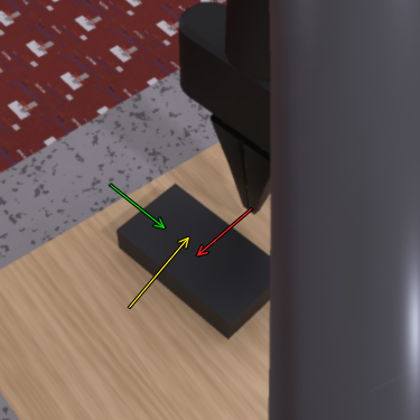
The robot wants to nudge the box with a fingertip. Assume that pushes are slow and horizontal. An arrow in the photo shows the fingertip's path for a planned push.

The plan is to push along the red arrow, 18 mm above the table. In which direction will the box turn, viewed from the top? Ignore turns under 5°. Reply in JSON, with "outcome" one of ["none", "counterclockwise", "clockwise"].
{"outcome": "none"}
